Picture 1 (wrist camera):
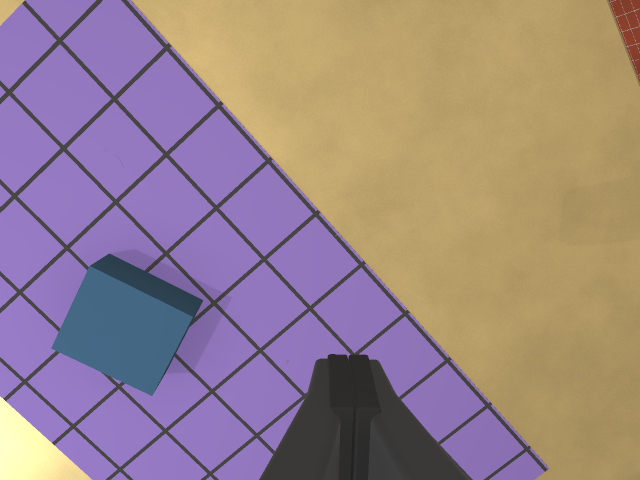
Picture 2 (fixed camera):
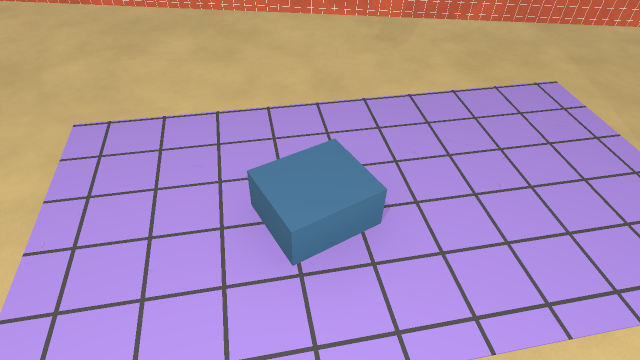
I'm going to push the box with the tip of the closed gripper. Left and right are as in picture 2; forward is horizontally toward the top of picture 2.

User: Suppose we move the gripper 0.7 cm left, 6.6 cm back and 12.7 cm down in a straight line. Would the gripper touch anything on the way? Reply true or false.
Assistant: false
